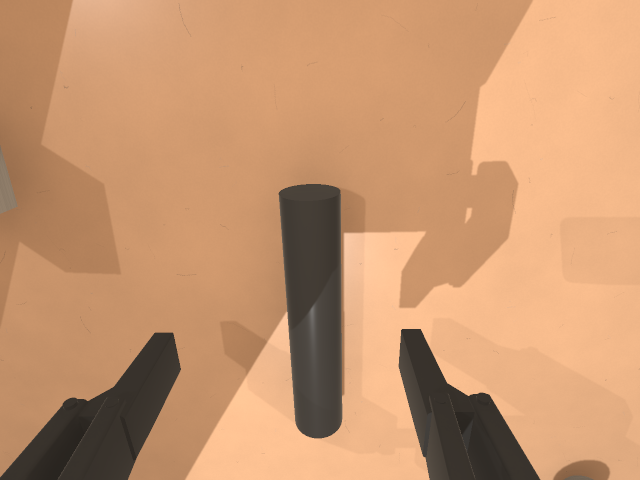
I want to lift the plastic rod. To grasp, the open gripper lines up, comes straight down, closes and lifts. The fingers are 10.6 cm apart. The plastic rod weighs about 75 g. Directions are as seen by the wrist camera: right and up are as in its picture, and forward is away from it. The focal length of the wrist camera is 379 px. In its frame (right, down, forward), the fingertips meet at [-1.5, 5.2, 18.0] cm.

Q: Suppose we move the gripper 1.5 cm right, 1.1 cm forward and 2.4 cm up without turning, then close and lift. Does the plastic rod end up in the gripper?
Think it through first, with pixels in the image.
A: Open fingertips: [214, 298] and [424, 295]
Their height above the table: 1.5 cm
Way in: clear.
The fingers overlap it by 1.3 cm from their tips.
Width at the pads: 2.7 cm
Once gripped, the pads press on it about 5° from head-on.
Weight: about 75 g
Center of mass: [314, 320], 1.4 cm horizontally from the middle of where it's gripped
The pads can hold that.
Answer: Yes.
